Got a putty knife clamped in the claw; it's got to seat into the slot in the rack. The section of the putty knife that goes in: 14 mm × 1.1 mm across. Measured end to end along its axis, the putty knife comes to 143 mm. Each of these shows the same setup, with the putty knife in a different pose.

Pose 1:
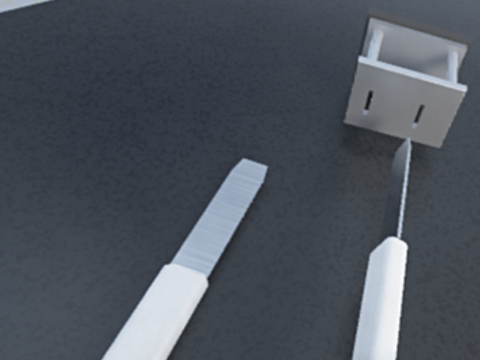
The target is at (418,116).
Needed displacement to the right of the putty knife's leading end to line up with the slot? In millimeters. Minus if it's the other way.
5
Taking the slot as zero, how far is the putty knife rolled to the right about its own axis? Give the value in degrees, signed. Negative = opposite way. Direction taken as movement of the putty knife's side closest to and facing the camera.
17
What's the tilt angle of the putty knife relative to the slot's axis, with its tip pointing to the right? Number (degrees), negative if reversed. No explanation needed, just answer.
0
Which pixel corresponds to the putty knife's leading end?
(402,144)

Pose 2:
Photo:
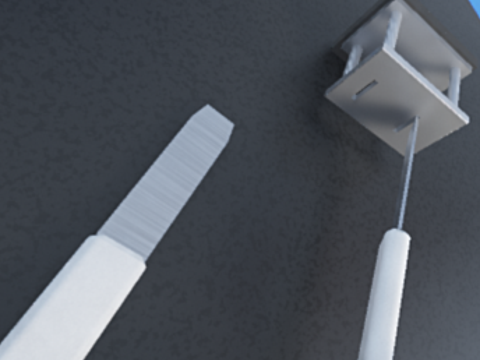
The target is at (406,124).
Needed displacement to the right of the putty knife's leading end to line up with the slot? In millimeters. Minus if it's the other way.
-3
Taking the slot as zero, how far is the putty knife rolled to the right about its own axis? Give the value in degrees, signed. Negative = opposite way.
-30
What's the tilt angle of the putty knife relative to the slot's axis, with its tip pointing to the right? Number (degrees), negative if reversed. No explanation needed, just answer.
0
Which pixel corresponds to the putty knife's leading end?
(414,123)

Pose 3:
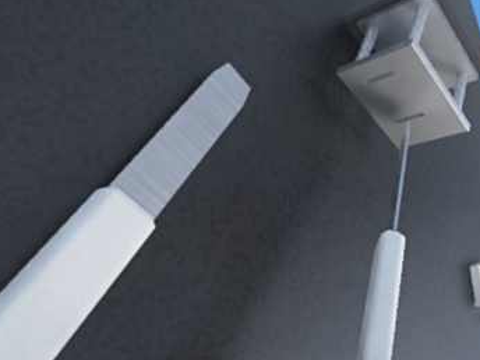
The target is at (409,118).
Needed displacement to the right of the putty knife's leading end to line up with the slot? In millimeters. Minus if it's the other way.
0
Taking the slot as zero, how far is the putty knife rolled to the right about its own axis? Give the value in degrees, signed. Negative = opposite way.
-44
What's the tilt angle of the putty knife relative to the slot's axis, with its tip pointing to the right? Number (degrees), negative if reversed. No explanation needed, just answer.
-5
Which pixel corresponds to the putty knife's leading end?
(405,128)

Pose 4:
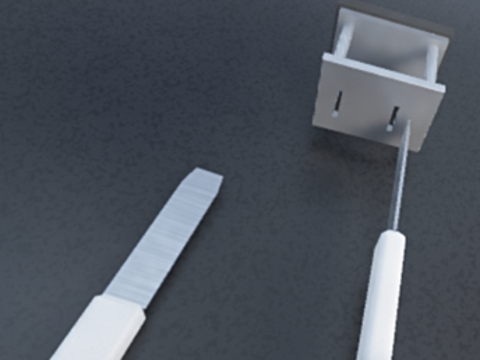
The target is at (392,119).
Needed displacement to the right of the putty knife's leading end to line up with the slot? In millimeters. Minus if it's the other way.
-6
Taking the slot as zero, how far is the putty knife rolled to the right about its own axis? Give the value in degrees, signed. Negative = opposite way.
0
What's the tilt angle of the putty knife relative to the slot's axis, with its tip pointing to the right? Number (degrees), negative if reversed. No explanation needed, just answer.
0
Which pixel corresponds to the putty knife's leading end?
(405,128)

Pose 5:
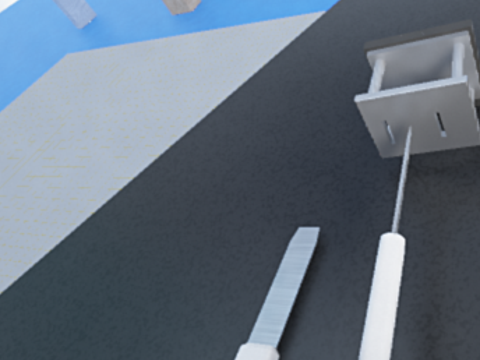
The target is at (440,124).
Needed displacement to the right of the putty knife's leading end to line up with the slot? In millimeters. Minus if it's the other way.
13
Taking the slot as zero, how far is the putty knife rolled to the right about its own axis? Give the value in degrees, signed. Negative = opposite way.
19
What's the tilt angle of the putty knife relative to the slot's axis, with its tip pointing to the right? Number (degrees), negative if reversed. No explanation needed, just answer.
1
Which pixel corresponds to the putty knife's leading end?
(409,135)

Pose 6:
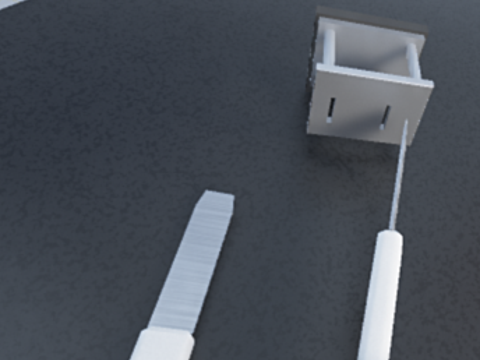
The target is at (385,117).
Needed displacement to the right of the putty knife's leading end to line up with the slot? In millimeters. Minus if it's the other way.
-9
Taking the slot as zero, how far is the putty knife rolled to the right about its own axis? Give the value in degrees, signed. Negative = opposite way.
-13
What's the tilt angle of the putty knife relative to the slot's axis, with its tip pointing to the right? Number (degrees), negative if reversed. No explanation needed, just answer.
10
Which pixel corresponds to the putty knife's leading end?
(406,128)
